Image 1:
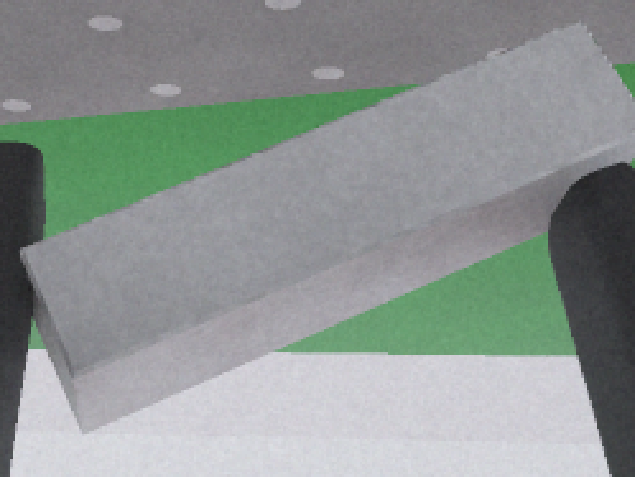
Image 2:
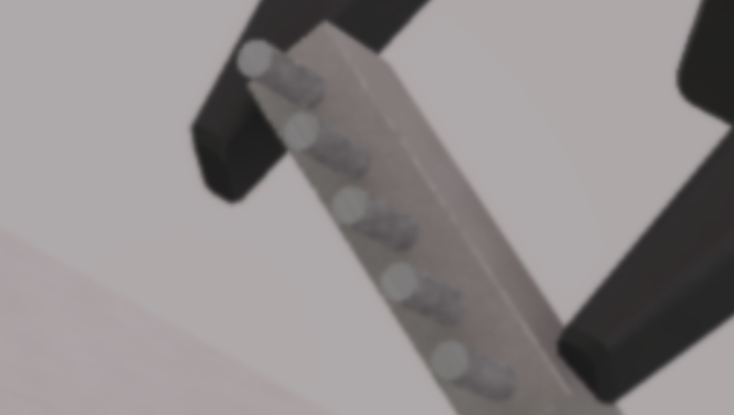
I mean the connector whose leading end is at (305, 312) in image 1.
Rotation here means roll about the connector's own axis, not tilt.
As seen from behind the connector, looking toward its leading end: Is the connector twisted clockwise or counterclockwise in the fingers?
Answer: counterclockwise
